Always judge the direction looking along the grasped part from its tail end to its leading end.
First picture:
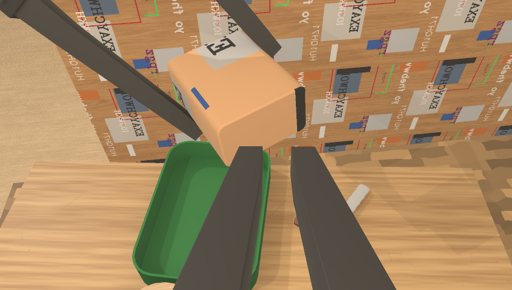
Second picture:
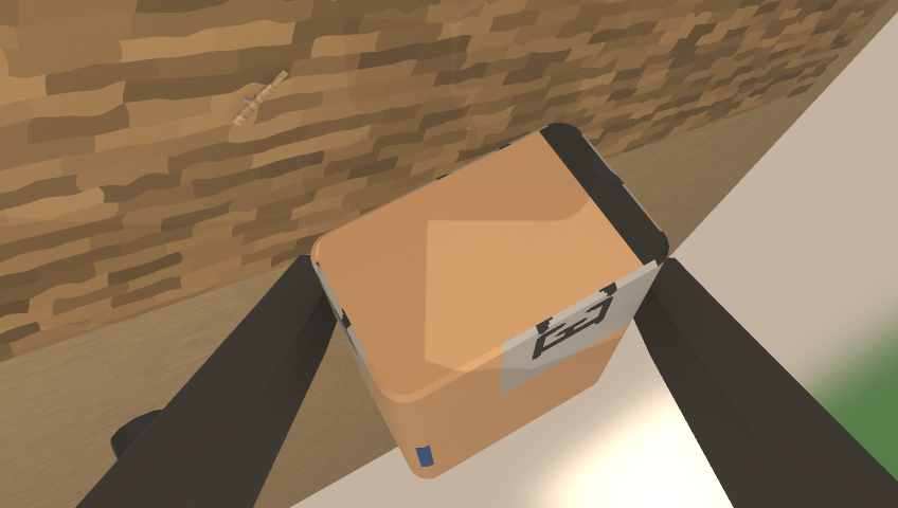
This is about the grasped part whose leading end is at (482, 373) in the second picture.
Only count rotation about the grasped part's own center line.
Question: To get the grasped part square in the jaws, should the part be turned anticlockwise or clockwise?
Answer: Clockwise

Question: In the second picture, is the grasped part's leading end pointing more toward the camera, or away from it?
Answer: Away

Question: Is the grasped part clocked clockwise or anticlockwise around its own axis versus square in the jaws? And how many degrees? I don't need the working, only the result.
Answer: 31° anticlockwise
